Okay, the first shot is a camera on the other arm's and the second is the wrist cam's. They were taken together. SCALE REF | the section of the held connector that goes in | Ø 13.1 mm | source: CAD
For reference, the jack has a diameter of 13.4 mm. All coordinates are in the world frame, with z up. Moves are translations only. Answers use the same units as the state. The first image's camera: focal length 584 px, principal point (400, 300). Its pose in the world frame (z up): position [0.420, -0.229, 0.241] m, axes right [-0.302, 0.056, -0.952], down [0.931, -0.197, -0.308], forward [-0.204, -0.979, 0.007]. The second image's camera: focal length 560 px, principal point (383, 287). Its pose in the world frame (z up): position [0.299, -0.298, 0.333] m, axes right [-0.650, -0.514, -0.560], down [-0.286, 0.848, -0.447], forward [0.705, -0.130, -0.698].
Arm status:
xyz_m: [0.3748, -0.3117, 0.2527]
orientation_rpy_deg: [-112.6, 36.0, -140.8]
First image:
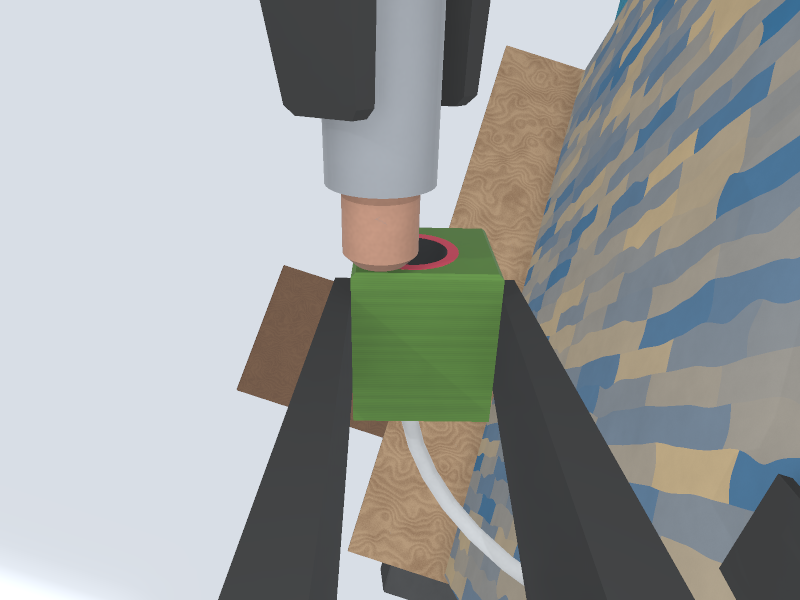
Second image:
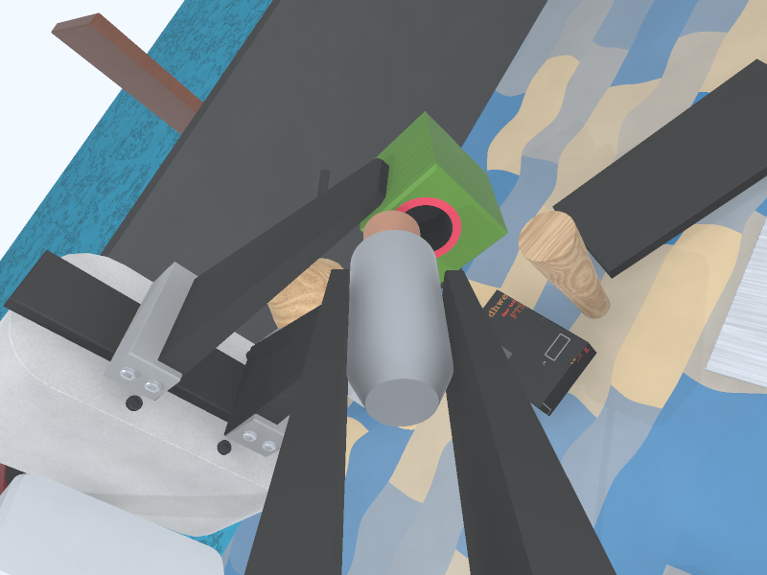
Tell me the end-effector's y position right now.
-0.3117

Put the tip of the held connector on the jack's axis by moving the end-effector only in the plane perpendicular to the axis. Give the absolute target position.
[0.3700, -0.3157, 0.2483]

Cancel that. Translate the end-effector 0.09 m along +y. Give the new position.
[0.3748, -0.2217, 0.2527]
